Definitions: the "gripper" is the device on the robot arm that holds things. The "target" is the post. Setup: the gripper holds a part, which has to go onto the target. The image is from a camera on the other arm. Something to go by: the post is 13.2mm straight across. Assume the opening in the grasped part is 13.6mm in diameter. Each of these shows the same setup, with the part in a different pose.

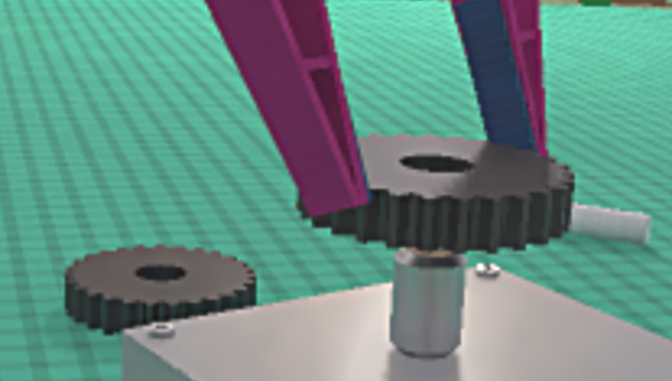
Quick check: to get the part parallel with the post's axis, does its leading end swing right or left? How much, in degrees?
0.0°

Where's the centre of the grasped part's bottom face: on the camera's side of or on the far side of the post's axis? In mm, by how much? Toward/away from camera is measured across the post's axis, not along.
0 mm

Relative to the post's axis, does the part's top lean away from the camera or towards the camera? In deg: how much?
0.0°

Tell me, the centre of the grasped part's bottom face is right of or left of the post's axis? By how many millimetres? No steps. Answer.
0 mm

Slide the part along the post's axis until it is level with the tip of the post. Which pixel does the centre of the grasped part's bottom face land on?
(431, 248)

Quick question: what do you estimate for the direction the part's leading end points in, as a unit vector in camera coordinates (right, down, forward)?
[-0.07, 0.96, 0.29]

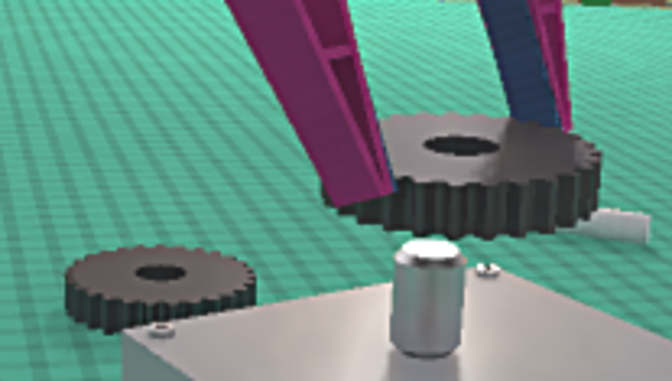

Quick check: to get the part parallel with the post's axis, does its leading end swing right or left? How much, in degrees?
left, 1.8°

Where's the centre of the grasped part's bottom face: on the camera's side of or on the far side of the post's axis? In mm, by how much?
camera's side, 3 mm

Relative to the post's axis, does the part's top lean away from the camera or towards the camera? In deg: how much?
towards, 2.5°

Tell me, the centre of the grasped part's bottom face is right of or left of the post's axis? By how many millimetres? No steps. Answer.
right, 4 mm

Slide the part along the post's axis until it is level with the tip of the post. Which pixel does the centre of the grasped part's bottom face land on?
(454, 255)

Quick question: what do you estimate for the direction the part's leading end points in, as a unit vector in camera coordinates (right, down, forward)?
[-0.04, 0.94, 0.33]

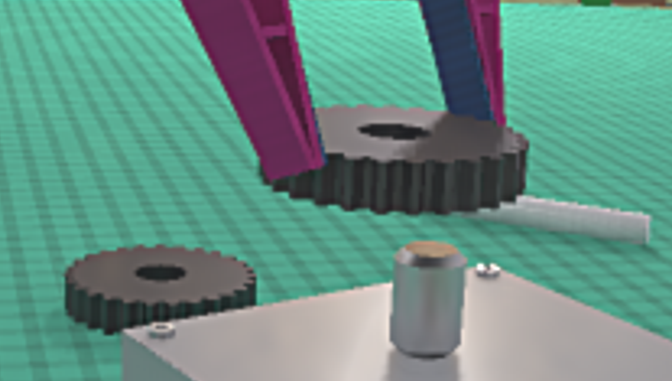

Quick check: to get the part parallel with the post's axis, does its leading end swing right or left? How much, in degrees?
0.0°

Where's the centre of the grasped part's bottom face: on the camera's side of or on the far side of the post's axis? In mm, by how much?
far side, 8 mm

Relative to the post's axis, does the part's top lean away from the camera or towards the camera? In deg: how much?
0.0°

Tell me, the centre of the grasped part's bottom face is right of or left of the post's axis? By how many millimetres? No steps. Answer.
left, 8 mm

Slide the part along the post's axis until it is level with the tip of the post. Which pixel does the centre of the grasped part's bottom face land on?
(388, 232)

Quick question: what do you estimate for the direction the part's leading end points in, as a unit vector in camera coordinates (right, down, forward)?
[-0.07, 0.96, 0.29]

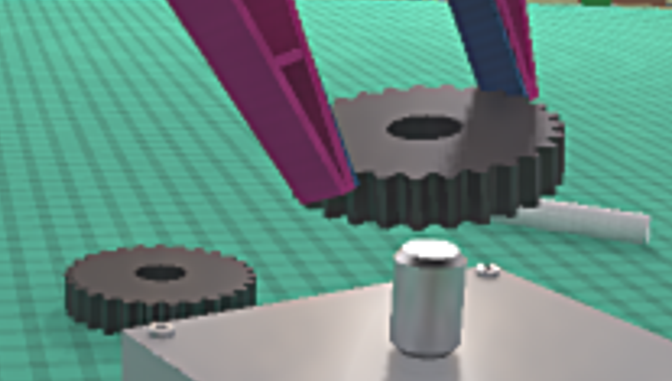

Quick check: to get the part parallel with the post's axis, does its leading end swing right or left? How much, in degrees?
left, 5.5°

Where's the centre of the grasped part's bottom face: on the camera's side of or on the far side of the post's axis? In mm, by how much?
far side, 1 mm

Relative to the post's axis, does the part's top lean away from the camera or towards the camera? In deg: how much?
towards, 7.8°

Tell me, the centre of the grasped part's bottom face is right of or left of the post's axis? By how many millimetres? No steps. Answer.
left, 2 mm

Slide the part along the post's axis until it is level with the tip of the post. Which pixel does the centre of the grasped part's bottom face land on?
(421, 246)

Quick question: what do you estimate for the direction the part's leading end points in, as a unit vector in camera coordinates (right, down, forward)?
[0.02, 0.91, 0.42]

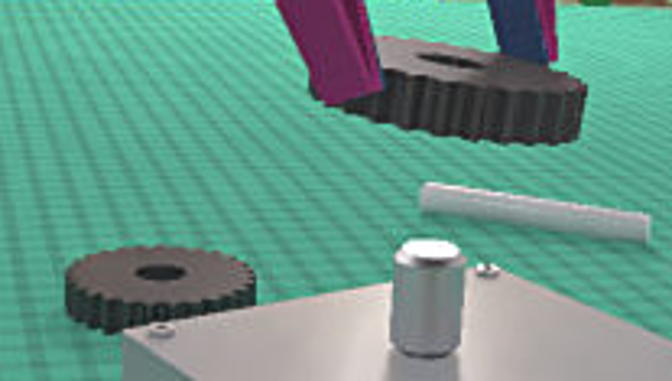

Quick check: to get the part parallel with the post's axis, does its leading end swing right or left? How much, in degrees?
right, 5.6°

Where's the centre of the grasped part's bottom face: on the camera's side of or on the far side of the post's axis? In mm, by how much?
far side, 4 mm

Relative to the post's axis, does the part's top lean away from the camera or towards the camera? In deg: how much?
away, 1.1°

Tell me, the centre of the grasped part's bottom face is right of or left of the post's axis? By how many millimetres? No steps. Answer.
0 mm

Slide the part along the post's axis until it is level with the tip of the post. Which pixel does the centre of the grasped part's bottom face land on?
(434, 243)

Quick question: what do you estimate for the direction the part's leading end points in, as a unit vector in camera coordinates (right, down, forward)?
[-0.17, 0.95, 0.26]

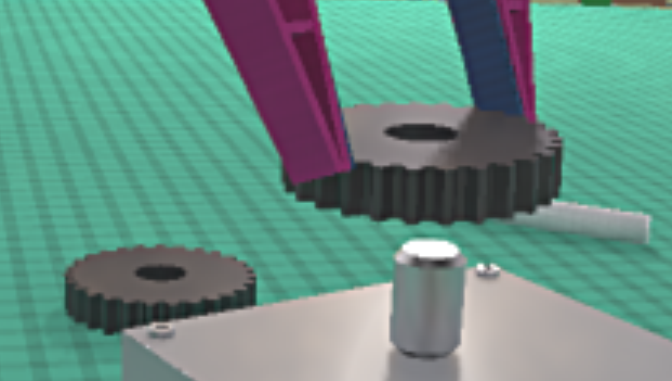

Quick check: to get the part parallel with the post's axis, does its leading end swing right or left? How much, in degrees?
left, 1.7°

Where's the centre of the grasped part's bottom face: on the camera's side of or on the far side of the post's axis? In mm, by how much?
camera's side, 3 mm

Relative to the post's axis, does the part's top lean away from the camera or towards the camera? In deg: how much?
towards, 1.8°

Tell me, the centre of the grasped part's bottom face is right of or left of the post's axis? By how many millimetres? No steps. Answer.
left, 3 mm

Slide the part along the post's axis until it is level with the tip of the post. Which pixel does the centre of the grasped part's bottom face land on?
(416, 252)

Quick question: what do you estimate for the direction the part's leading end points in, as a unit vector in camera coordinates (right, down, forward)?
[-0.04, 0.95, 0.32]

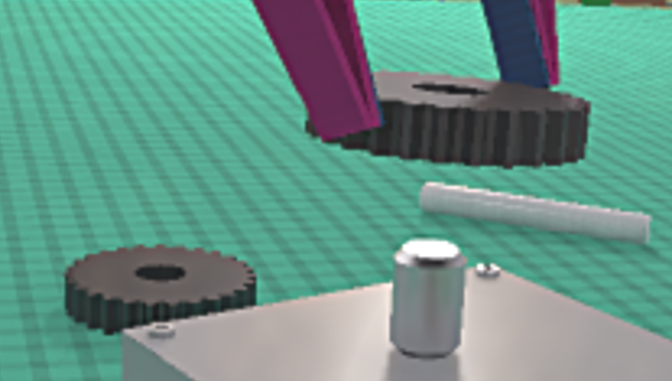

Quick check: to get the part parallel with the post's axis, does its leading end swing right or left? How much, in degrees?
right, 1.2°

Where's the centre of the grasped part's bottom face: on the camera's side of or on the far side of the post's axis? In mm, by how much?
camera's side, 2 mm

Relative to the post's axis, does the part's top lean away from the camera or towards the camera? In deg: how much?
away, 3.4°

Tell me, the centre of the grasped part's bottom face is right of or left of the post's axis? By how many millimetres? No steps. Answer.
right, 1 mm

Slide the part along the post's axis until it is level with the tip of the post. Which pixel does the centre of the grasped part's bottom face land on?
(437, 252)

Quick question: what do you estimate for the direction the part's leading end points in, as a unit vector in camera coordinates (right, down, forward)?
[-0.09, 0.97, 0.23]

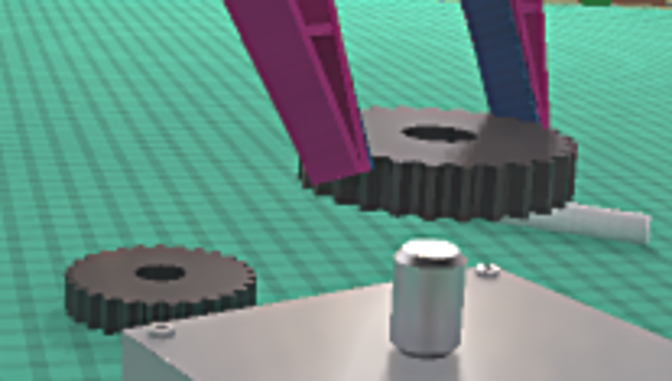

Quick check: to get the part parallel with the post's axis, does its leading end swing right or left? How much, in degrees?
0.0°

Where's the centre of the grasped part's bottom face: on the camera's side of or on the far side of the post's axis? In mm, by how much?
0 mm

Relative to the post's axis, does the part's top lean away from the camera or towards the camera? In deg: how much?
0.0°

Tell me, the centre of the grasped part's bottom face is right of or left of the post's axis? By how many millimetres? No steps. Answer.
0 mm

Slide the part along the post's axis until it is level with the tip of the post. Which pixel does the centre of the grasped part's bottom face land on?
(431, 248)

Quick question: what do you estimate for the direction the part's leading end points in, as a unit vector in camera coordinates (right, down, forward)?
[-0.07, 0.96, 0.29]
